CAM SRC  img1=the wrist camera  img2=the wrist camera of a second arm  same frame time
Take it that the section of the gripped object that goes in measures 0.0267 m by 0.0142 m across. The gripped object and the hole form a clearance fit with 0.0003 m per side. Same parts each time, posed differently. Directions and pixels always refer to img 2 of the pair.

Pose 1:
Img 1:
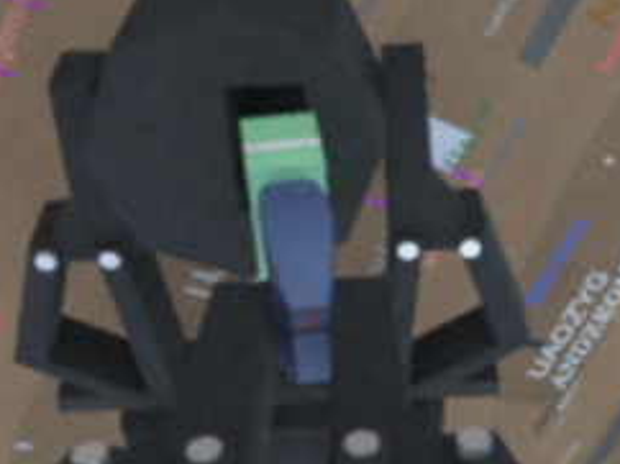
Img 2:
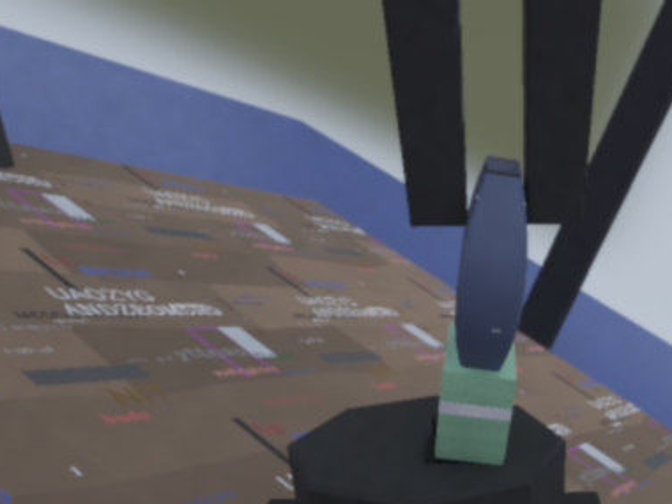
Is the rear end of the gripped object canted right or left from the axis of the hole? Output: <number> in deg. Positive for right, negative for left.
8

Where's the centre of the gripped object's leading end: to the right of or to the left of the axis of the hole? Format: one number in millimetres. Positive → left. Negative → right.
-2.2

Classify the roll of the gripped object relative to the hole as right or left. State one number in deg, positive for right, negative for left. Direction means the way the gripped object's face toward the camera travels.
0

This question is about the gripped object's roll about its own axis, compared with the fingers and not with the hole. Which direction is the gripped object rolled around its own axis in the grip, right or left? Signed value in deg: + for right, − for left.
0

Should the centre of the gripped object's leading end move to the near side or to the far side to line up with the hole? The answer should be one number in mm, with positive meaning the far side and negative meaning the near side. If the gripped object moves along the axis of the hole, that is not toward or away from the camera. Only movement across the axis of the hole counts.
3.6

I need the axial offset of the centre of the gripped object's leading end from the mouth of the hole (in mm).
2.4 mm

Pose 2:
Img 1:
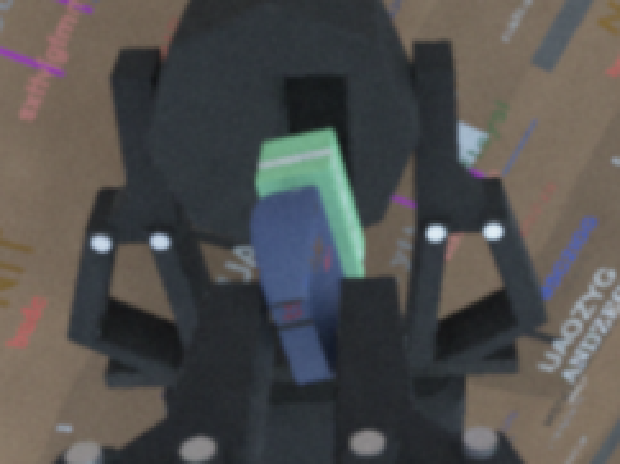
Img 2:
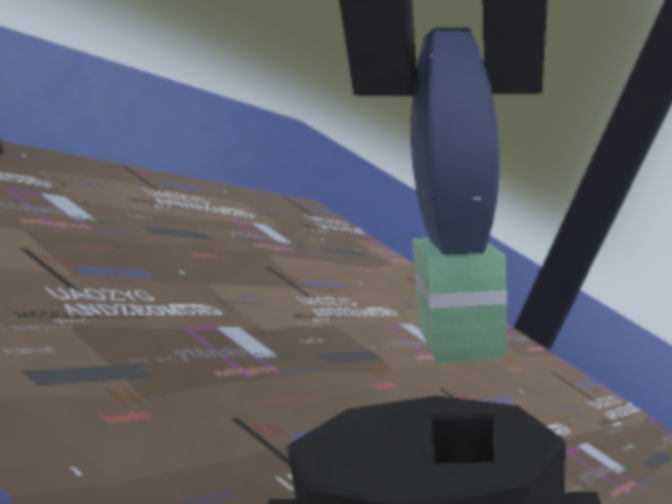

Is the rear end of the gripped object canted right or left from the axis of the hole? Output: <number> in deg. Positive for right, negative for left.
0

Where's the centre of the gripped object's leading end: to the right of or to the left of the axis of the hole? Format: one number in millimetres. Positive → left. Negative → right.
-0.8

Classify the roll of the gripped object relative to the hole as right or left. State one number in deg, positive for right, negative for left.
11

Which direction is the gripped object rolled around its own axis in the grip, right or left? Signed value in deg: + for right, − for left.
11

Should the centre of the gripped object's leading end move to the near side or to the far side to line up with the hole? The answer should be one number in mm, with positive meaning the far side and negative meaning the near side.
2.5

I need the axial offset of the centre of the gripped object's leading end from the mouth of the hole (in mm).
21.8 mm
